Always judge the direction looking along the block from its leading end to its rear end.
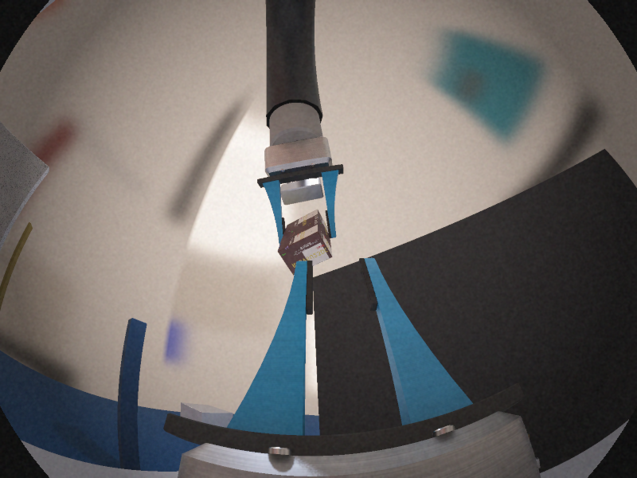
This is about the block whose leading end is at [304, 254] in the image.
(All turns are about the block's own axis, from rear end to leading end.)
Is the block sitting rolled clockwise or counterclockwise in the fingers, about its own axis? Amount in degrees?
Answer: Counterclockwise, 18.7°
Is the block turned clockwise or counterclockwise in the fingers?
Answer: Counterclockwise
